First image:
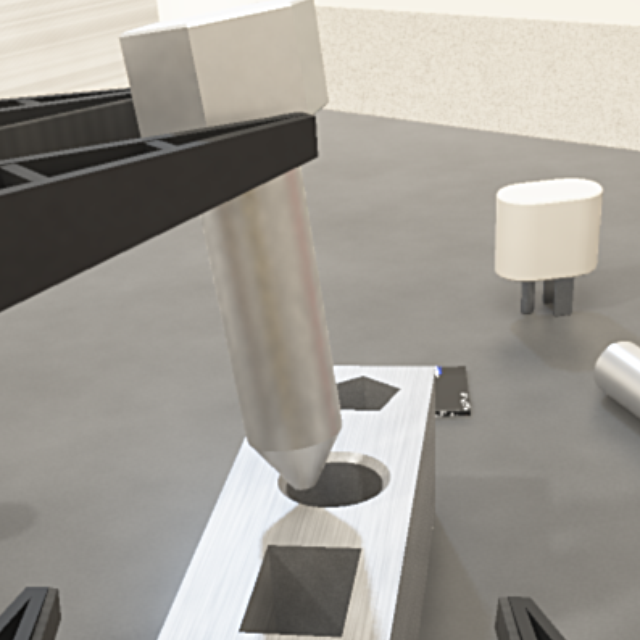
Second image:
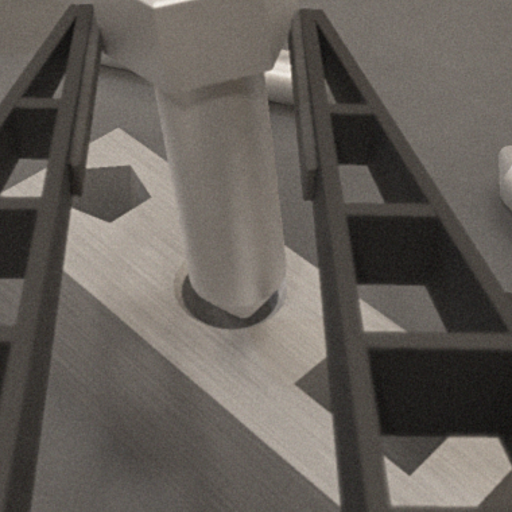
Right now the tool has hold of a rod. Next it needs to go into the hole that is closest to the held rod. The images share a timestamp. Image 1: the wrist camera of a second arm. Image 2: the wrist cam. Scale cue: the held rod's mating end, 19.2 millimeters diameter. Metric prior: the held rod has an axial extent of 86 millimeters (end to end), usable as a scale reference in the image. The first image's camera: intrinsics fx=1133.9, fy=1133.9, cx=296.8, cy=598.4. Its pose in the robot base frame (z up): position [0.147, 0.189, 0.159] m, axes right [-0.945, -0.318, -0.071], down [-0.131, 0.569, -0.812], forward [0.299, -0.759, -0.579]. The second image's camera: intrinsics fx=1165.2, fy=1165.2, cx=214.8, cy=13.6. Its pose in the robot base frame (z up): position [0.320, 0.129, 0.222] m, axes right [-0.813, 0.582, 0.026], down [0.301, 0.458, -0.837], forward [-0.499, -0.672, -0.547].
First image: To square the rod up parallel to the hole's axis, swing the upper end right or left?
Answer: Right
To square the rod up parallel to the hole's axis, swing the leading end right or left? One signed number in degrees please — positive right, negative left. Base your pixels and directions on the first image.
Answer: -6
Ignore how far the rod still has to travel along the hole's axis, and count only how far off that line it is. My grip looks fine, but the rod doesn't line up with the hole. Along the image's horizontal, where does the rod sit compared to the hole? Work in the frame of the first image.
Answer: To the left of it.
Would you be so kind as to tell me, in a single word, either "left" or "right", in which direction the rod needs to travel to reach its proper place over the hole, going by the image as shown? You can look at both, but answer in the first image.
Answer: right
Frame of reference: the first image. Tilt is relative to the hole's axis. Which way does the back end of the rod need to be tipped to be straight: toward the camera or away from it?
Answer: The back end needs to be tipped toward the camera.
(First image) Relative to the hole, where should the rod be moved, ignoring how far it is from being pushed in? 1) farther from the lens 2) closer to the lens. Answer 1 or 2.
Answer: 1
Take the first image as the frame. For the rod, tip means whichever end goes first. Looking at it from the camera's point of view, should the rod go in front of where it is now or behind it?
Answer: behind
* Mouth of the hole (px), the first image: (333, 478)
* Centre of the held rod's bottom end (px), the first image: (304, 484)
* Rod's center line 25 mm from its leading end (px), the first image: (282, 366)
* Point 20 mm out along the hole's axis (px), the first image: (328, 390)
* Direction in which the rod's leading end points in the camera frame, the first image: [0.17, 0.86, 0.49]
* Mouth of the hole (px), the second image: (230, 285)
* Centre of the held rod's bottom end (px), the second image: (243, 308)
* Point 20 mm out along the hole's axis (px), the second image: (233, 214)
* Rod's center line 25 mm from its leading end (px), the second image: (230, 219)
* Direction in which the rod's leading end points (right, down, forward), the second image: [0.11, 0.82, 0.56]
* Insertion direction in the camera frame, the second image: [-0.03, 0.84, 0.55]
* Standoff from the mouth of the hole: 3 mm
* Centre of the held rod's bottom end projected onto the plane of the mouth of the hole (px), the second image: (243, 319)
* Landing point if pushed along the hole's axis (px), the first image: (305, 498)
